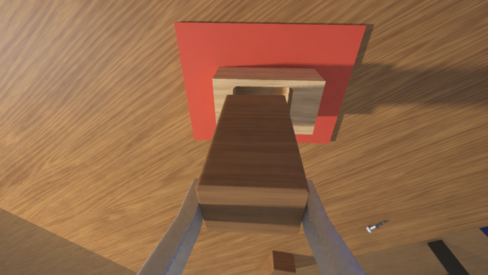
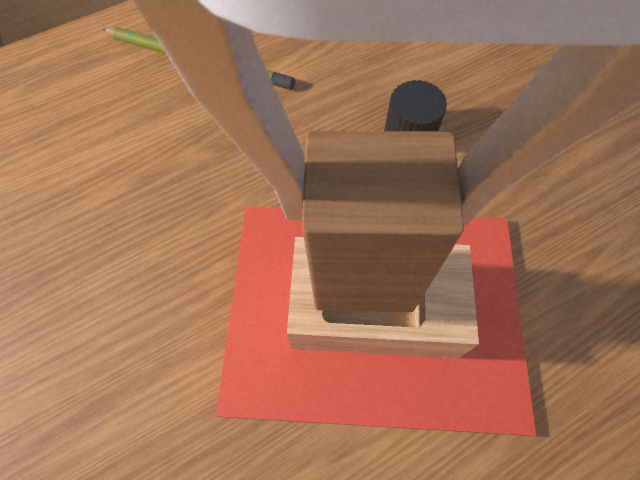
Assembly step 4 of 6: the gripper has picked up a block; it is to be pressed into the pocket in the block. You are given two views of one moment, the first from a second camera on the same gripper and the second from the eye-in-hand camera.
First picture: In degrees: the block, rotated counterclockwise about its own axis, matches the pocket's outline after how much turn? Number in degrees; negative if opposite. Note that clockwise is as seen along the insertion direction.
-1
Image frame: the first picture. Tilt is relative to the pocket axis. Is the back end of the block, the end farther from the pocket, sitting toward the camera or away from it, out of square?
Away from it
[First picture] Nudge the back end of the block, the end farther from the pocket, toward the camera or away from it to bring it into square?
Toward the camera
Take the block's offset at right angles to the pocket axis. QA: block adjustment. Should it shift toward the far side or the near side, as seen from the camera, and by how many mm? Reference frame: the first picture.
Far side, 1.1 mm
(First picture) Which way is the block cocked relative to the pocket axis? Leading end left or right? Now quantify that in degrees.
Right, 1°
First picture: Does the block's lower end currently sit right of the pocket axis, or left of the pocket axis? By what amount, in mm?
Left, 5.4 mm
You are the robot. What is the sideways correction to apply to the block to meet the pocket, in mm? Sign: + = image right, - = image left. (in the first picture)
+5.4 mm
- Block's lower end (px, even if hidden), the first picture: [255, 114]
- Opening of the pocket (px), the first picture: [261, 108]
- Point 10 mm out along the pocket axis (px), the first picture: [262, 114]
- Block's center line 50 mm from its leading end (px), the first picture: [253, 159]
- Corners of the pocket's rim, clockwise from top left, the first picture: [232, 86], [293, 87], [287, 128], [233, 126]
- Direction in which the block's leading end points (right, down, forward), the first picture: [0.06, -0.59, 0.81]
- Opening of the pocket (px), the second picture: [373, 286]
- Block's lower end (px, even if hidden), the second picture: [364, 275]
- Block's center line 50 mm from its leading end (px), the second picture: [372, 228]
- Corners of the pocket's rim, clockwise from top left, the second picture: [325, 248], [422, 252], [426, 328], [321, 322]
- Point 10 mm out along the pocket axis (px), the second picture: [376, 279]
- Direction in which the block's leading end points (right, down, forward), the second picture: [0.03, 0.40, 0.91]
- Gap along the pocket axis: 12.1 mm
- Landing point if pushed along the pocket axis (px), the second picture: [362, 284]
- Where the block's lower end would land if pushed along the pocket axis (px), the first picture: [255, 107]
